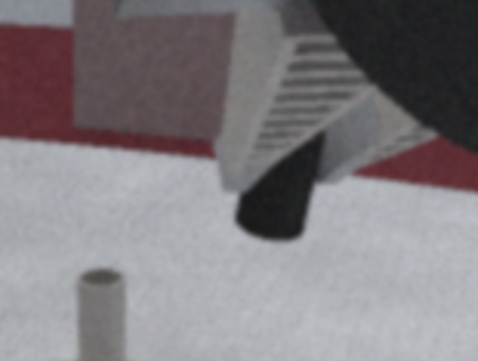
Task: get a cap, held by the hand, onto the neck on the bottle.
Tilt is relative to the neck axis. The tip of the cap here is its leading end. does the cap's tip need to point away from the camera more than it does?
no

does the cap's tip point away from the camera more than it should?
yes

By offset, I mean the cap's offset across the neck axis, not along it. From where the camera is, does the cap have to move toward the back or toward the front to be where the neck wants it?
front

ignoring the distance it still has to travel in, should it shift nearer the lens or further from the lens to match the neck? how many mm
nearer the lens, 16.3 mm

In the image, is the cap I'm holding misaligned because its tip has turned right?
No

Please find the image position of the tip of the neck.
(101, 277)

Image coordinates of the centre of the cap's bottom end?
(268, 225)

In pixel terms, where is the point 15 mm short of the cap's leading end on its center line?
(281, 166)

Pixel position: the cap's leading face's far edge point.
(267, 210)

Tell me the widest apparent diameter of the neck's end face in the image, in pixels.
51 px

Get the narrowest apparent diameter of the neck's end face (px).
21 px

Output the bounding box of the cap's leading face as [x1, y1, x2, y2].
[233, 209, 304, 242]

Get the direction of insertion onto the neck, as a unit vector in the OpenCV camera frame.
[-0.02, 0.88, 0.47]

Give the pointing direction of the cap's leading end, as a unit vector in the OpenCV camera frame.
[-0.16, 0.82, 0.55]

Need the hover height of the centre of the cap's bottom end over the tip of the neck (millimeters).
6.6 mm

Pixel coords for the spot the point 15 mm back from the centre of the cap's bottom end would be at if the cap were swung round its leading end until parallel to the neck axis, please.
(272, 163)

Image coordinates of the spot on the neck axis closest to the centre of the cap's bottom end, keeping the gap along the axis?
(100, 249)

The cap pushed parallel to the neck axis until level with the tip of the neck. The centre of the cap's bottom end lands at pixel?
(267, 252)
